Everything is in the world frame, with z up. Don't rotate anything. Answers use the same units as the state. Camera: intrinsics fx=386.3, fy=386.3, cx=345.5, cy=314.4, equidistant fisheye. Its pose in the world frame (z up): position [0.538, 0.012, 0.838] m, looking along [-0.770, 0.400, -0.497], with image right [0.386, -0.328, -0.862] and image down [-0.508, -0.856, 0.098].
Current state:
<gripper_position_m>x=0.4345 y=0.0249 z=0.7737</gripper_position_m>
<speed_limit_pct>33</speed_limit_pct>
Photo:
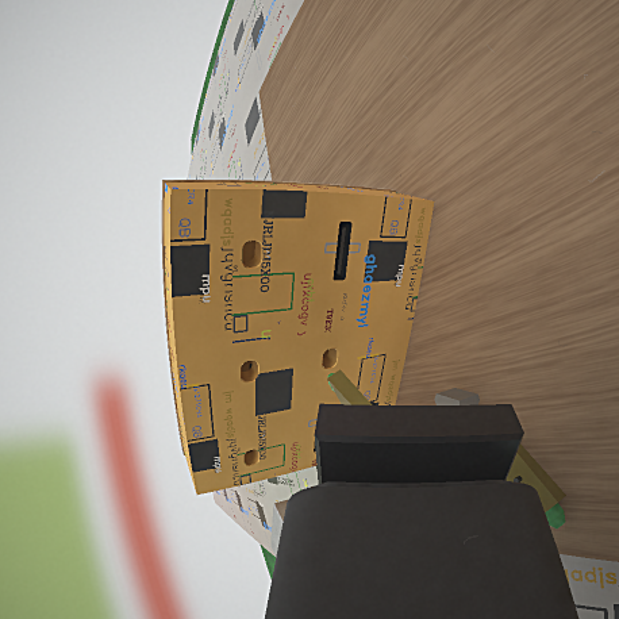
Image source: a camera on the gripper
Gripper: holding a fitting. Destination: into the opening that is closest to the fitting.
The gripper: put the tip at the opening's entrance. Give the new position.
x=0.4299 y=0.0341 z=0.7691
